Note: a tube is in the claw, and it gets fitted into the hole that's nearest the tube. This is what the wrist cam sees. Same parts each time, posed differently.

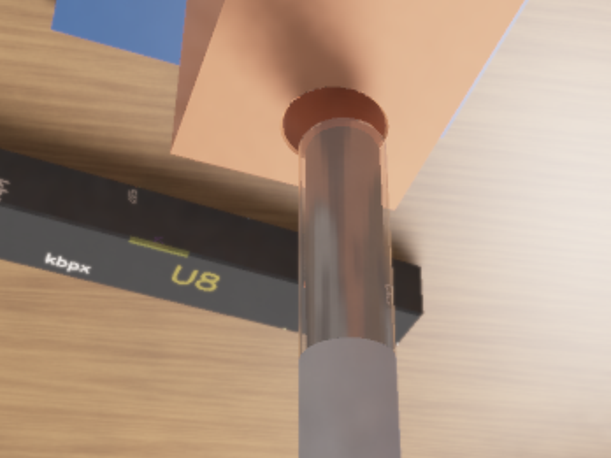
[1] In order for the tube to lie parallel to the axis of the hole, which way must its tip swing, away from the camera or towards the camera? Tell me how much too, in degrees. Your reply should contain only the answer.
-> Away, 5.9 degrees
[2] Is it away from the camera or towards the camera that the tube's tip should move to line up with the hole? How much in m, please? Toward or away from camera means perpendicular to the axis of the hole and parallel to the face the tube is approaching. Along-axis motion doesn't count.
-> Away, 0.0016 m
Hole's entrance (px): (334, 127)
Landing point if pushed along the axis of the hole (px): (342, 119)

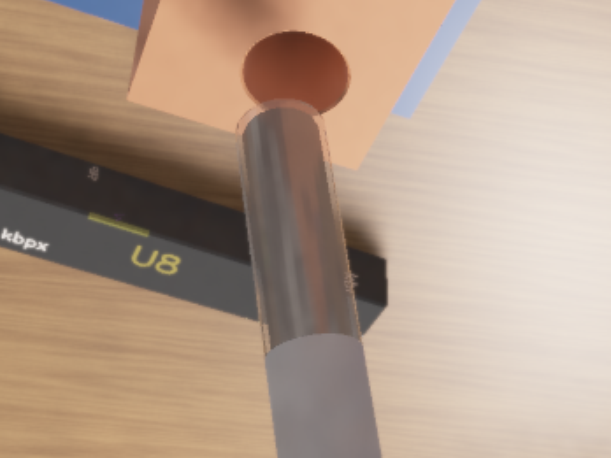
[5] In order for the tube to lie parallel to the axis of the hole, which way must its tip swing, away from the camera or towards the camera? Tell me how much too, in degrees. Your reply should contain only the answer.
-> Away, 12.9 degrees
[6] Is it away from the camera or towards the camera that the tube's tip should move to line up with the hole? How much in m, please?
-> Towards, 0.0004 m
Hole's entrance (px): (295, 76)
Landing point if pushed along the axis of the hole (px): (281, 77)
